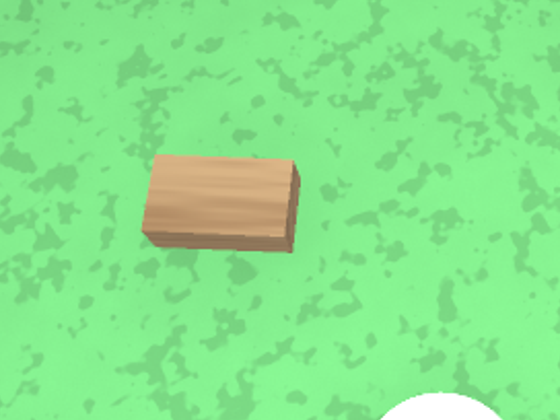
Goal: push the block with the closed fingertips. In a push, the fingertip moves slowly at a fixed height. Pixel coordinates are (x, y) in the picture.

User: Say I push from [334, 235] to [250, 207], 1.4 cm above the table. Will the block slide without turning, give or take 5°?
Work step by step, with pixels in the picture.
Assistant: In the picture, it goes mostly left.
The center of mass is at [224, 203]. Projected to the push's height, it's at [221, 200].
The push's line passes through the center of mass.
Pushing left, through the center of mass, slides it with almost no turn.
Answer: Yes
